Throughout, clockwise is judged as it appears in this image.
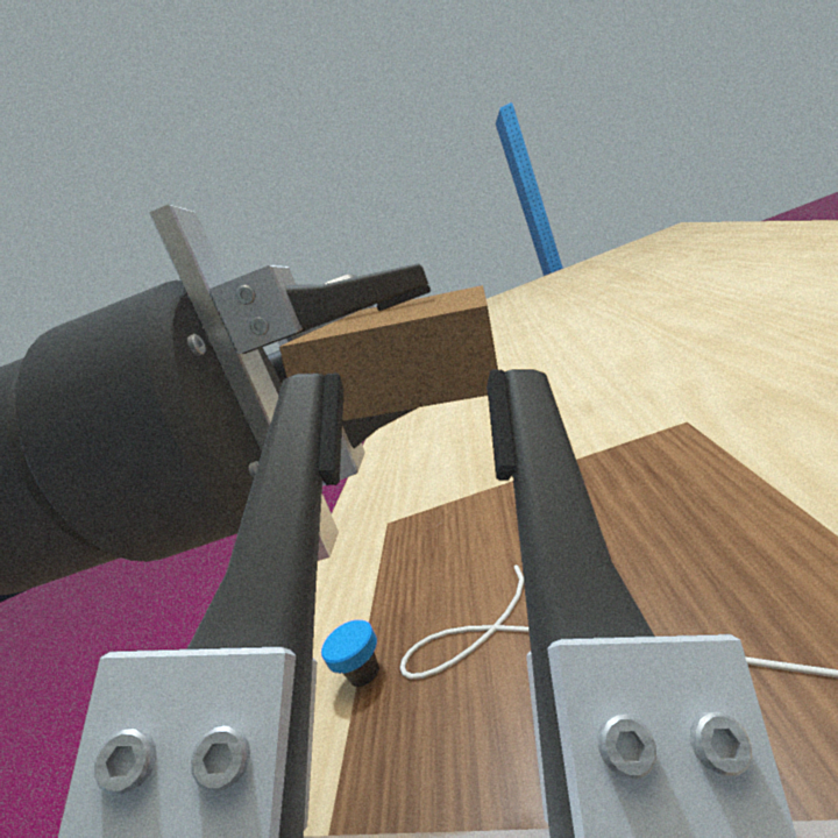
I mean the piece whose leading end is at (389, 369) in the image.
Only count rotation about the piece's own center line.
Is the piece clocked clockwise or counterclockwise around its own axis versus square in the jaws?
clockwise
